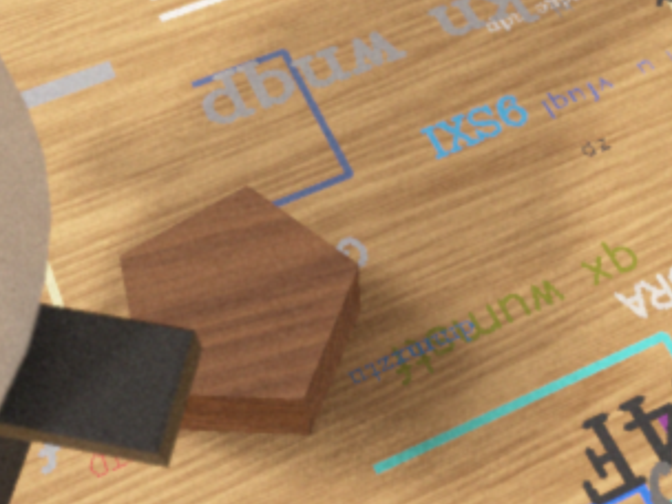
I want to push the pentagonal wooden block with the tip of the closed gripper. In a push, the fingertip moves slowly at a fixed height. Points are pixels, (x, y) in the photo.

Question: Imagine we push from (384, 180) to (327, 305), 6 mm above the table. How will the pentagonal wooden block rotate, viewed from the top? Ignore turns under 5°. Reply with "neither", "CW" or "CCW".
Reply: CW
